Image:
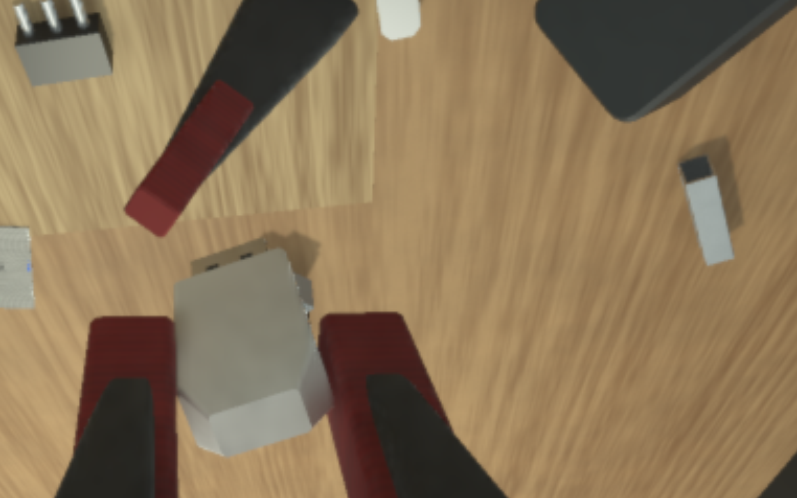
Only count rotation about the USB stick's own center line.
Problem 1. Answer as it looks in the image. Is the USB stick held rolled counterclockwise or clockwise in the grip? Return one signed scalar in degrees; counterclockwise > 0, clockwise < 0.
+19

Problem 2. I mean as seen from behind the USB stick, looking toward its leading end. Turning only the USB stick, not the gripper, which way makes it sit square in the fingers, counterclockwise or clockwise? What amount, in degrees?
clockwise, 19 deg

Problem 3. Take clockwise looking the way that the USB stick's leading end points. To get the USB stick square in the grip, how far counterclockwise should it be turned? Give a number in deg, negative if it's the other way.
-19
